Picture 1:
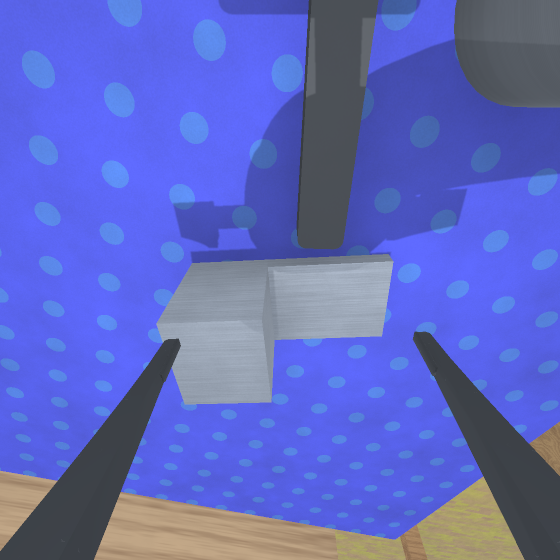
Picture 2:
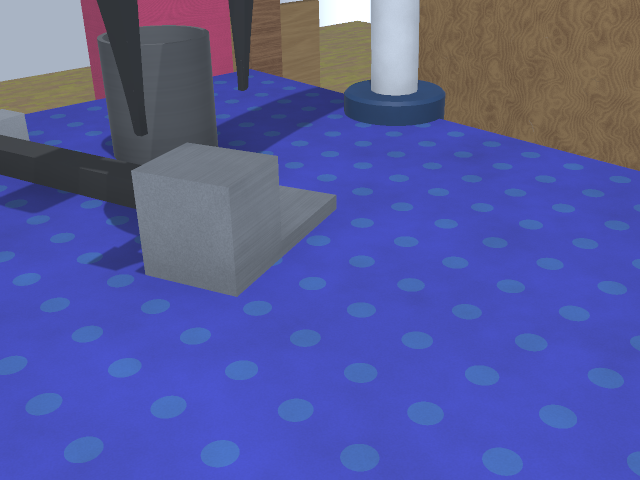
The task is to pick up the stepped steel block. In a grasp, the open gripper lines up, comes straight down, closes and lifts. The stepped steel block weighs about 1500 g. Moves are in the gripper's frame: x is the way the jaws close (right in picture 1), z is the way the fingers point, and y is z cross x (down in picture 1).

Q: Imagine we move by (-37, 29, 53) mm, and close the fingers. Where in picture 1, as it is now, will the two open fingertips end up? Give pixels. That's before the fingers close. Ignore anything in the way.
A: (157, 318) and (308, 314)

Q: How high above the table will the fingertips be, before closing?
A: 19 mm

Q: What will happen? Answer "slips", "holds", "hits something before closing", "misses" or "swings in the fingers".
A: holds

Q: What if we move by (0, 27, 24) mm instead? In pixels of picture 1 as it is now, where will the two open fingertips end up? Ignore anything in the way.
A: (206, 348) and (386, 343)

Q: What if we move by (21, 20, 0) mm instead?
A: (238, 375) and (456, 370)

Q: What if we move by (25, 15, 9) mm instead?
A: (249, 352) and (458, 346)

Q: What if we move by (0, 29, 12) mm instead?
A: (201, 368) and (392, 364)

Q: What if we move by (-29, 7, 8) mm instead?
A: (125, 342) and (335, 336)

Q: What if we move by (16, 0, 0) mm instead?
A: (219, 340) and (455, 334)

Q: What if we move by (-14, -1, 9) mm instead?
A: (154, 325) and (372, 318)
